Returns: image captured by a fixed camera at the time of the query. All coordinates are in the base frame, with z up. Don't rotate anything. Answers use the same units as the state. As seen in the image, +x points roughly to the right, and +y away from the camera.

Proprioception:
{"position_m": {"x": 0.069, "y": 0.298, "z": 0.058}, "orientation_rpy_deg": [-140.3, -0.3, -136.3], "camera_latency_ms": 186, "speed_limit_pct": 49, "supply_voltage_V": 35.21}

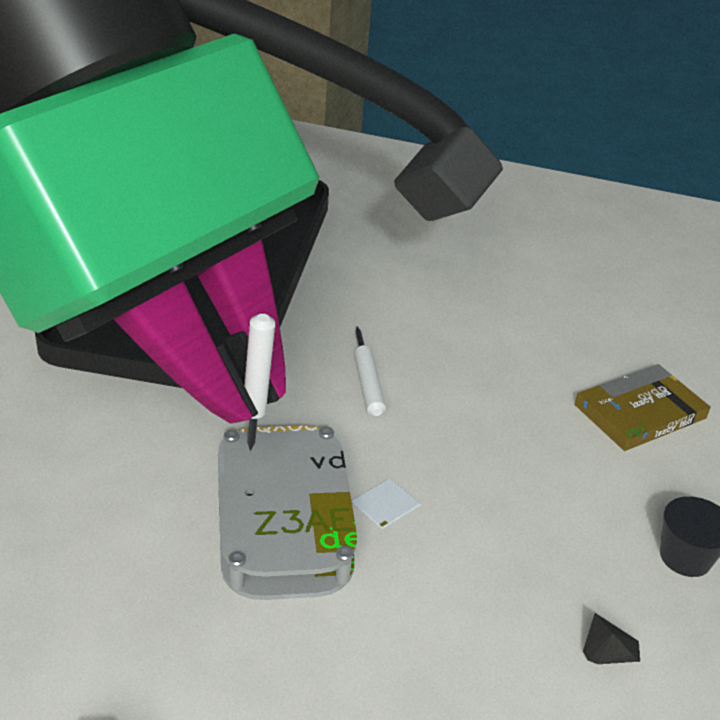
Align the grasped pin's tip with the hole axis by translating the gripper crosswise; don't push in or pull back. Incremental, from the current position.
{"x": 0.000, "y": 0.000, "z": 0.000}
